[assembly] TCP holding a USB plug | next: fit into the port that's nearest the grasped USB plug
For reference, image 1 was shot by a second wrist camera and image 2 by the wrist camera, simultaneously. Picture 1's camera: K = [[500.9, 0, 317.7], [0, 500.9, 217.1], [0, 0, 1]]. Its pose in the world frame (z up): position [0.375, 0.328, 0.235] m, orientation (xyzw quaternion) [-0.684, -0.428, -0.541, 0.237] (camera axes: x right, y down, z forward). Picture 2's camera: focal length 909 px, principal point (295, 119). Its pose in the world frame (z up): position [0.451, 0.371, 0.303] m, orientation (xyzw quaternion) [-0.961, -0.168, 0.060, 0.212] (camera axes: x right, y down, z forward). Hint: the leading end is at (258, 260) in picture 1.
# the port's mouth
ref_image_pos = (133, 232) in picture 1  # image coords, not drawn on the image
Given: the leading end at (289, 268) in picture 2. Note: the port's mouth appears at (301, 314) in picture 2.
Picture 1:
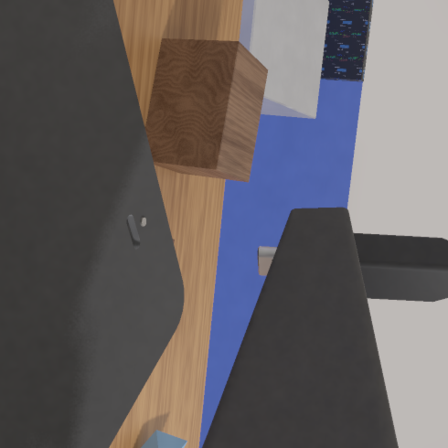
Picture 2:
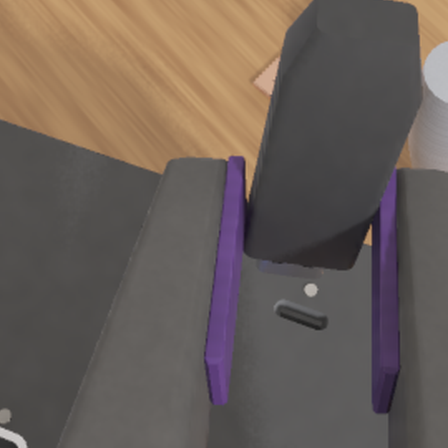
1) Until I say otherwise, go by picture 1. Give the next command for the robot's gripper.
Tilt the USB plug's rear end 11.3° to the near side, pivoting on its leading end. Turn it 17.1° clockwise, as seen from its rear end. Move the USB plug 4.2 mm toward the top of the picture and 4.9 mm to the far side. Then push it straight in.

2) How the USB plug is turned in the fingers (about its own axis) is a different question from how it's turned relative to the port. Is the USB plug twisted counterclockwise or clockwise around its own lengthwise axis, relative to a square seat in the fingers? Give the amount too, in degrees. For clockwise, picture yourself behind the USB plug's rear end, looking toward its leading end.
0.1° counterclockwise
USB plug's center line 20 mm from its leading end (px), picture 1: (358, 266)
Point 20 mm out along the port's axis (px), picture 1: (219, 238)
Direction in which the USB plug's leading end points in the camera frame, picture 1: [-1.00, -0.06, -0.02]
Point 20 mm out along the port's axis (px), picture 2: (303, 258)
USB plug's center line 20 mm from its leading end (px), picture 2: (320, 169)
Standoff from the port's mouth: 30.4 mm
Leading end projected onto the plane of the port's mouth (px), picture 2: (288, 354)
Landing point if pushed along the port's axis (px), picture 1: (119, 250)

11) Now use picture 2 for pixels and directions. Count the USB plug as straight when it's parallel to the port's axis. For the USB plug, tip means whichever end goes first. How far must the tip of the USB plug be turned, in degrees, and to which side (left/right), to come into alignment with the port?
8.8 degrees, right

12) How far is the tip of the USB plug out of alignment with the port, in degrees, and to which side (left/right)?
8.8 degrees, left
